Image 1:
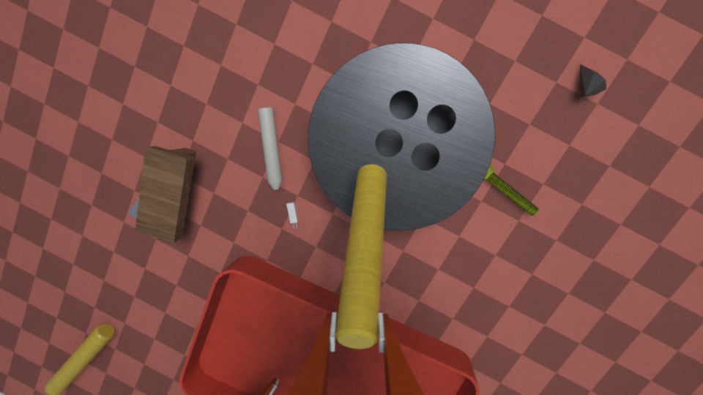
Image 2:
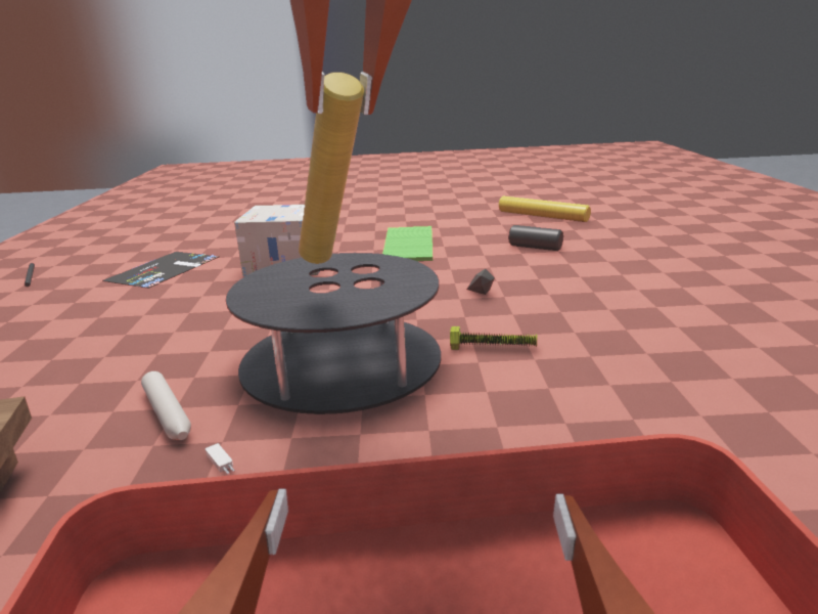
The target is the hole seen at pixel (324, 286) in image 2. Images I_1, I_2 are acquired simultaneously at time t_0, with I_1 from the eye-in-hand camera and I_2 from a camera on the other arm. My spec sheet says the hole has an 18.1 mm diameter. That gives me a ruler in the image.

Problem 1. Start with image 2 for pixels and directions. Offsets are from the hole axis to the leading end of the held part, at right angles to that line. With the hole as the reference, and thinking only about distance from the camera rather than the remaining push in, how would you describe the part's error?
Closer to the camera than the target
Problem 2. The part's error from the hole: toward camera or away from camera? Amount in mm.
Toward camera, 18.6 mm.
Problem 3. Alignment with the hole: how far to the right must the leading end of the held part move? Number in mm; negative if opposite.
+3.1
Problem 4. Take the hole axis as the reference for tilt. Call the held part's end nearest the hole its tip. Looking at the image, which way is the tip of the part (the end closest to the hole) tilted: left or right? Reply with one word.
left
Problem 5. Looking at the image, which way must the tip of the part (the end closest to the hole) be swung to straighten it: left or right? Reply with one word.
right
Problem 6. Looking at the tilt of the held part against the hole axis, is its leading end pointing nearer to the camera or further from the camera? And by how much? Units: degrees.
Further, 32°
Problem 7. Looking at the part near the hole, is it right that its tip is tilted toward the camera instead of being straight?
No
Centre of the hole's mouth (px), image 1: [389, 142]
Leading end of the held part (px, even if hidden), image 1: [372, 174]
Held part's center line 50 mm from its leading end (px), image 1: [365, 241]
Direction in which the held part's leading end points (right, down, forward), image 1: [0.11, -0.73, 0.68]
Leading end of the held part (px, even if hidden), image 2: [315, 252]
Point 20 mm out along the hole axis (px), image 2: [321, 253]
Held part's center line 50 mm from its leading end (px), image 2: [326, 180]
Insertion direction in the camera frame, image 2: [0.04, 0.92, 0.39]
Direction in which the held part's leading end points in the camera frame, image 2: [-0.23, 0.59, 0.78]
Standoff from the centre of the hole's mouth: 26.3 mm
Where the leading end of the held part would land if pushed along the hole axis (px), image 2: [320, 299]
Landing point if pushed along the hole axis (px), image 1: [374, 168]
